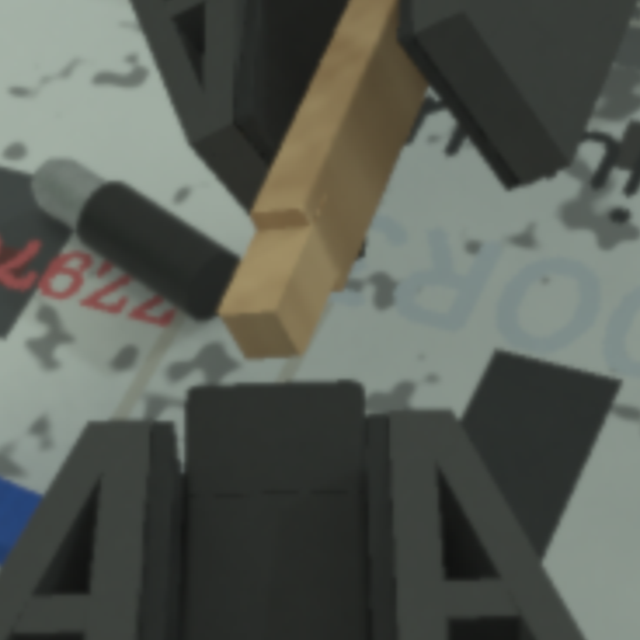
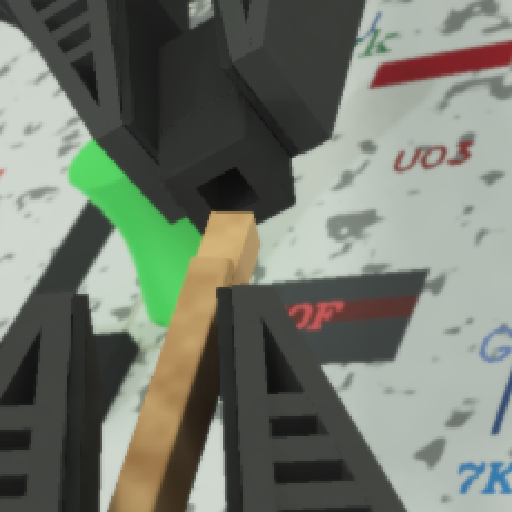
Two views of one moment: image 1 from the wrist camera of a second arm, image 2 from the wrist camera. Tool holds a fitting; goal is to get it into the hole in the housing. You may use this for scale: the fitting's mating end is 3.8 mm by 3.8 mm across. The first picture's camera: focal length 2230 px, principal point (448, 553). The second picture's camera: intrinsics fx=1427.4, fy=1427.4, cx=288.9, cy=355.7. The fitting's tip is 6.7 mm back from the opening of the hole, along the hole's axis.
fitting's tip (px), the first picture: (259, 336)
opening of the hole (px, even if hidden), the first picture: (279, 433)
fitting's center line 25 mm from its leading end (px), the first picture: (385, 53)
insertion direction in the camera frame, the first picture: [0.05, 0.81, -0.59]
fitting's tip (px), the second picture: (236, 227)
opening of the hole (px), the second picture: (228, 193)
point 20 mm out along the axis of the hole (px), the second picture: (236, 335)
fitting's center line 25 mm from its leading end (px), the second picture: (164, 457)
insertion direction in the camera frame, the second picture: [-0.07, -0.67, 0.74]
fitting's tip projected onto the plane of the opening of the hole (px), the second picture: (234, 183)
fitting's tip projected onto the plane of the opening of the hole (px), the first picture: (259, 427)

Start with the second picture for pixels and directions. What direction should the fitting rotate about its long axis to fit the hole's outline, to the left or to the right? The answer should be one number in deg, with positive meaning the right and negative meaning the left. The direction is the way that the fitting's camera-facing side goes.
-21.7

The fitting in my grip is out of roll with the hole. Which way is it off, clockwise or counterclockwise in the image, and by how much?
Clockwise, by 21.7°.

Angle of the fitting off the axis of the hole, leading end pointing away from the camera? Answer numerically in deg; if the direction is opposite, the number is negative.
-9.8

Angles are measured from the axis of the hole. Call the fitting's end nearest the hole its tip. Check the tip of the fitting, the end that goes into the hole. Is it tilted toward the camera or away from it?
Toward the camera

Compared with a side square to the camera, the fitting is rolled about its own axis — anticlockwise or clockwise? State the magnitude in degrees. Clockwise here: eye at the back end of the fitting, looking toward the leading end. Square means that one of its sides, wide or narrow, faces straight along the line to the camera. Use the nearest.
anticlockwise, 23.3°

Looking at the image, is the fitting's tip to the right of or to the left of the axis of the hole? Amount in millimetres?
right, 1 mm

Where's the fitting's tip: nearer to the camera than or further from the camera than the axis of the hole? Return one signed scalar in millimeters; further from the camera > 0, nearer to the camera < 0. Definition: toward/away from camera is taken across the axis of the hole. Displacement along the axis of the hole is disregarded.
-1

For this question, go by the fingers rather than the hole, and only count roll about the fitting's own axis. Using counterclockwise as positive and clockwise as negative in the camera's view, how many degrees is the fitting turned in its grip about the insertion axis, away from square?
+10.3°

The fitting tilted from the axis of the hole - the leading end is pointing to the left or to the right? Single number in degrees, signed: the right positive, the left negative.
+15.6

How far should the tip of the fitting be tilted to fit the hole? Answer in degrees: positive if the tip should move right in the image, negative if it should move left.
-15.6°
